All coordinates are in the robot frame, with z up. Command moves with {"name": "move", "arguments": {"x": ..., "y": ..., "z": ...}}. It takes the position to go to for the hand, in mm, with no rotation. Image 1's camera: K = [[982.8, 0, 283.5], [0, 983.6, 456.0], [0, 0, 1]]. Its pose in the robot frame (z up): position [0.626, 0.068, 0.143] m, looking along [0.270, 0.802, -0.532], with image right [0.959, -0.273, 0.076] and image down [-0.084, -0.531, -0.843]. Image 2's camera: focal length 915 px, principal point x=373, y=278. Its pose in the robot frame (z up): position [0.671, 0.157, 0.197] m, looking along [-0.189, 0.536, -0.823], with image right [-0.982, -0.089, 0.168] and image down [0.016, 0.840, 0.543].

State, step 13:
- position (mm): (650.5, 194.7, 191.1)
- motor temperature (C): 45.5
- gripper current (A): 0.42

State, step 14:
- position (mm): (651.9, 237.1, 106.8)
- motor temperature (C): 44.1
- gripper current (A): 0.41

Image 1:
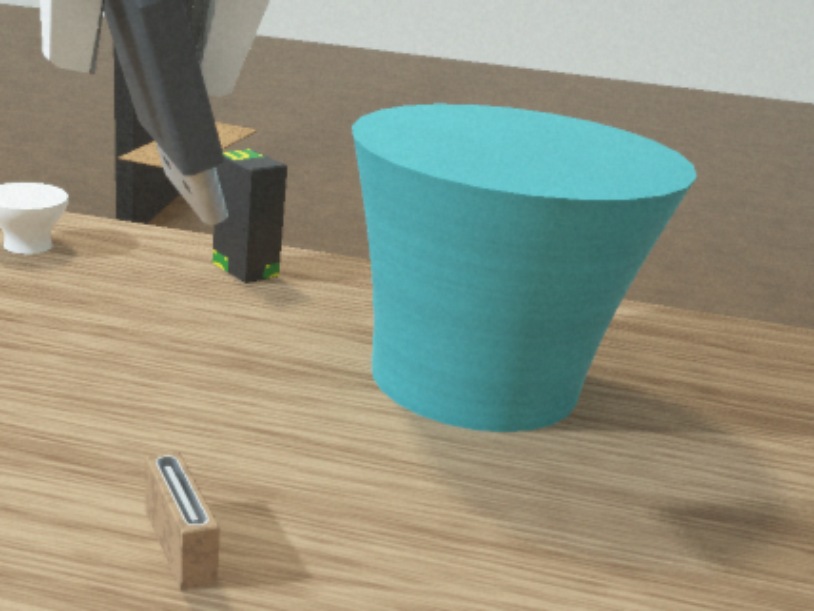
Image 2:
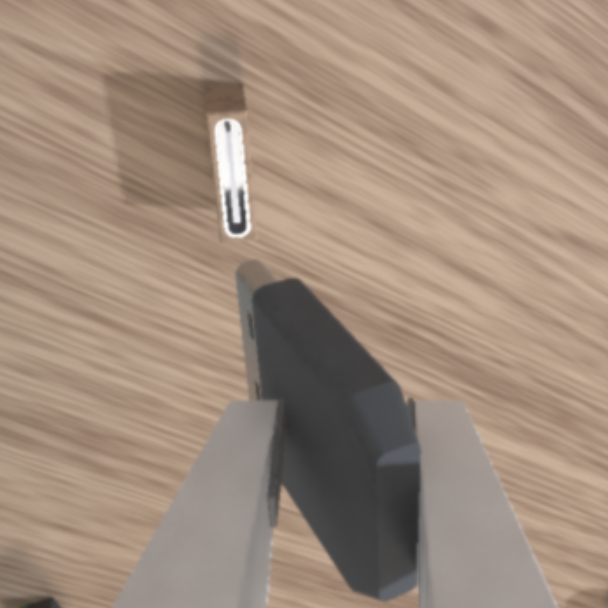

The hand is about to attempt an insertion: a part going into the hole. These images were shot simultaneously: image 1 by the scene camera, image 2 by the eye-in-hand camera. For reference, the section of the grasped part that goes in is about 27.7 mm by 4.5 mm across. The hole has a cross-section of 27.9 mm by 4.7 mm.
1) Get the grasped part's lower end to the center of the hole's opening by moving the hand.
{"name": "move", "arguments": {"x": 652.4, "y": 246.2, "z": 36.0}}
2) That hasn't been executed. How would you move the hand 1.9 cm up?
{"name": "move", "arguments": {"x": 651.9, "y": 237.1, "z": 125.8}}
